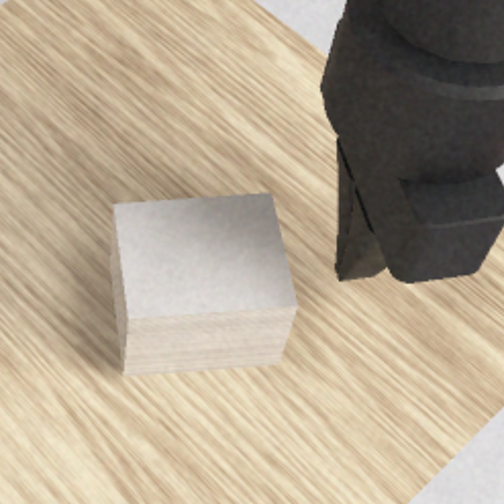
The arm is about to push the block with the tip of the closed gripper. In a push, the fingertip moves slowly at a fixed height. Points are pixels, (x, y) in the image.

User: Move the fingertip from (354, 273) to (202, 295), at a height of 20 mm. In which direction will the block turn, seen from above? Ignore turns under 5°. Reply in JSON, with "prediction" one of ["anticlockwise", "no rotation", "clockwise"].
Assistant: {"prediction": "no rotation"}
